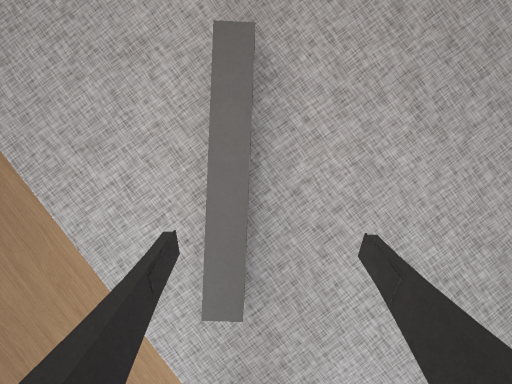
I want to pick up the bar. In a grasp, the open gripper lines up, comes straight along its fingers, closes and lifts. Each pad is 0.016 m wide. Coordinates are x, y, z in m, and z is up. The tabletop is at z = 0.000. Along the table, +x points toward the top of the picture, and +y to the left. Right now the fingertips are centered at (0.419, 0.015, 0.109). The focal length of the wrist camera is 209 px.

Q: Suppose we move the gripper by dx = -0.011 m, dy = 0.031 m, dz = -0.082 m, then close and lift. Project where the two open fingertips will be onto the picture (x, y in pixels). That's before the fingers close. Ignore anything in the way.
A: (175, 231) and (282, 233)

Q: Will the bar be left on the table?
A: No

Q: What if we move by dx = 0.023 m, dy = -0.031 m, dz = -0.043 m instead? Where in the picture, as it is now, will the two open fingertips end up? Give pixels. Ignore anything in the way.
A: (240, 196) and (371, 198)

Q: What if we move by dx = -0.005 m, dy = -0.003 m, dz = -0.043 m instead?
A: (203, 233) and (335, 235)

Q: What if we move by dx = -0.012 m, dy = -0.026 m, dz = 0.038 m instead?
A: (214, 300) and (485, 302)

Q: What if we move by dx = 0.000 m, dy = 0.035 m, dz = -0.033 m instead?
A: (144, 230) and (286, 232)
